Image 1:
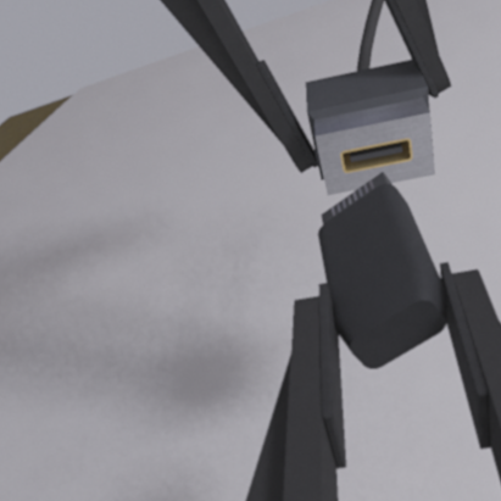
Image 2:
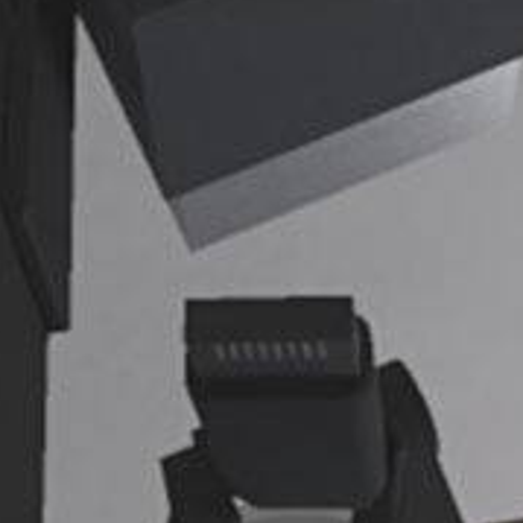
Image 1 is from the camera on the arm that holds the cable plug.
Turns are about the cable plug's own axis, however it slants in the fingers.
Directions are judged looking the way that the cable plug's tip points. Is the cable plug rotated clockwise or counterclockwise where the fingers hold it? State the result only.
Counterclockwise
